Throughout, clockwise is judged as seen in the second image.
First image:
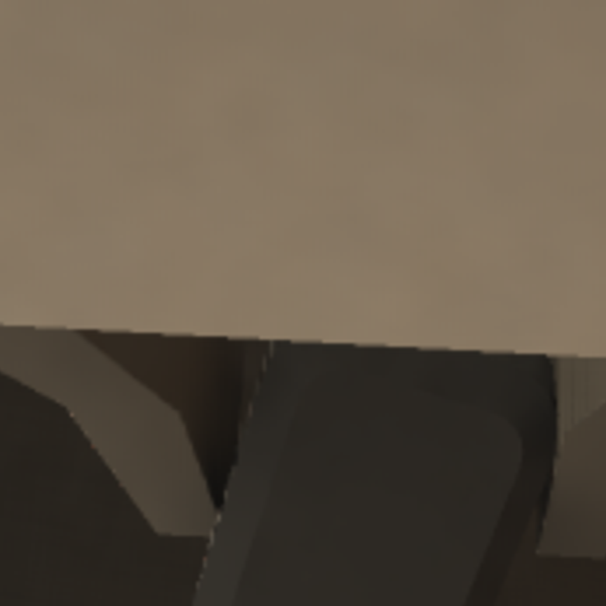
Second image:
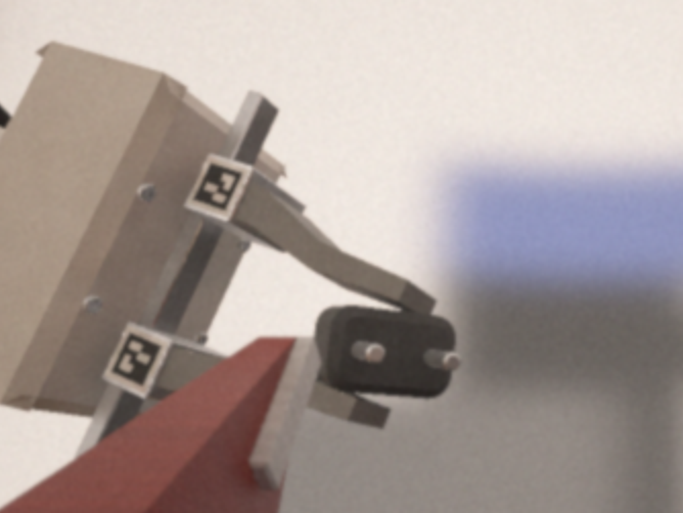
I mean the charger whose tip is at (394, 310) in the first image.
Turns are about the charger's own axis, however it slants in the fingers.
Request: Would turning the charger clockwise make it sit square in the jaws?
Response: Yes
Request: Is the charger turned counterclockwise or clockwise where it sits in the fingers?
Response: Counterclockwise
